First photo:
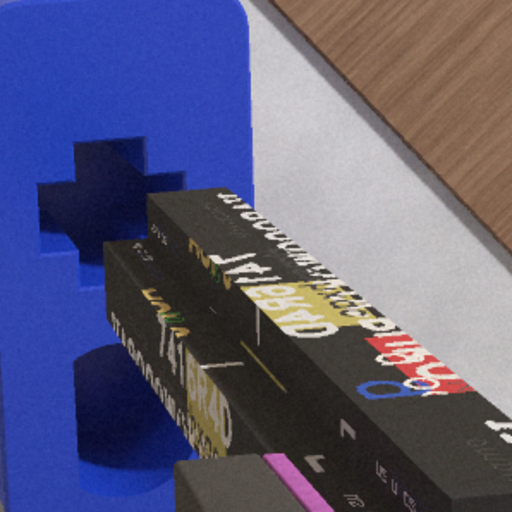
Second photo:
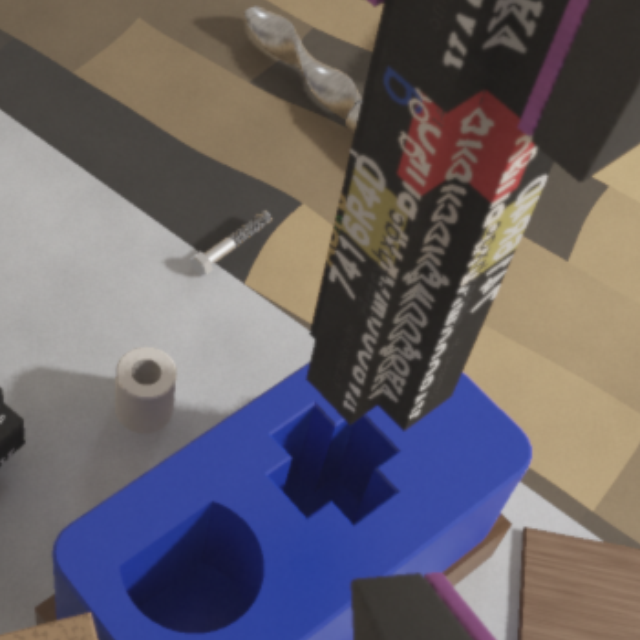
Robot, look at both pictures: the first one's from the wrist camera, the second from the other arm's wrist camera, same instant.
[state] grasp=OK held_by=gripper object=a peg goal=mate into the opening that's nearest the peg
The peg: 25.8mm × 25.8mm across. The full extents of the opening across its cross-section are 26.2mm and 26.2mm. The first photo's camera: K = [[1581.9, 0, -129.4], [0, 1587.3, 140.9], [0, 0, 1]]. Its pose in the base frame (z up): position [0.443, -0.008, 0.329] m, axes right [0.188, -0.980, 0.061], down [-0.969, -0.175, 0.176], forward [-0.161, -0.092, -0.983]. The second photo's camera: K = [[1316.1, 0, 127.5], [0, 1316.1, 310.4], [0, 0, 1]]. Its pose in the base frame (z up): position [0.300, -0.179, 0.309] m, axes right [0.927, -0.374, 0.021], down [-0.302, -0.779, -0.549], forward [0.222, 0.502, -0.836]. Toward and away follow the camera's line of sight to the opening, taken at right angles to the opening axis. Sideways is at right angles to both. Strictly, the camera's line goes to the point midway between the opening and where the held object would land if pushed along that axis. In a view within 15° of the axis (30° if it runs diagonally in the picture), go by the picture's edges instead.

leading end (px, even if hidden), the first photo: (187, 272)
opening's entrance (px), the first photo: (112, 214)
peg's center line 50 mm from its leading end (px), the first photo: (295, 389)
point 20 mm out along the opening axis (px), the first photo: (137, 240)
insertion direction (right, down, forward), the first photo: [-0.06, -0.18, 0.98]
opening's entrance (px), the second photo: (333, 462)
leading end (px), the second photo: (379, 366)
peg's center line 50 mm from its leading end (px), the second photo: (431, 205)
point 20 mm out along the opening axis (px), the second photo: (348, 417)
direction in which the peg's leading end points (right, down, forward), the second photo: [0.00, 0.53, 0.85]
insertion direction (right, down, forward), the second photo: [-0.02, 0.55, 0.84]
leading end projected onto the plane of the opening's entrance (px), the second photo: (342, 469)
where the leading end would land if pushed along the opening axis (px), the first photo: (126, 210)

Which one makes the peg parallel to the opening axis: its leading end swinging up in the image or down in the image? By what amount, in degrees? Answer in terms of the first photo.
down, 2°

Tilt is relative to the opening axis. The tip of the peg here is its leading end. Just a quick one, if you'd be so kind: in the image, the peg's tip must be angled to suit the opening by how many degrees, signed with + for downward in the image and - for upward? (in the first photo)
+2°

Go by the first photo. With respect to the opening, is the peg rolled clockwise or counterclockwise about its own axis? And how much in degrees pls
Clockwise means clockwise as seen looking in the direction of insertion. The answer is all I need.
0°

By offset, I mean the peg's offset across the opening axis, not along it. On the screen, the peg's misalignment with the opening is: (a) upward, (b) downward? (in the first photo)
(a) upward

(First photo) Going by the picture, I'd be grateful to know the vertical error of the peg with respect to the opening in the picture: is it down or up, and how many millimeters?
Up, 0.7 mm

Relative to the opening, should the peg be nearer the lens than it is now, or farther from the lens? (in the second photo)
Farther

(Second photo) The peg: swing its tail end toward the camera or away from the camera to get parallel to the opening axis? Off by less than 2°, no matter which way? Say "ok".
ok
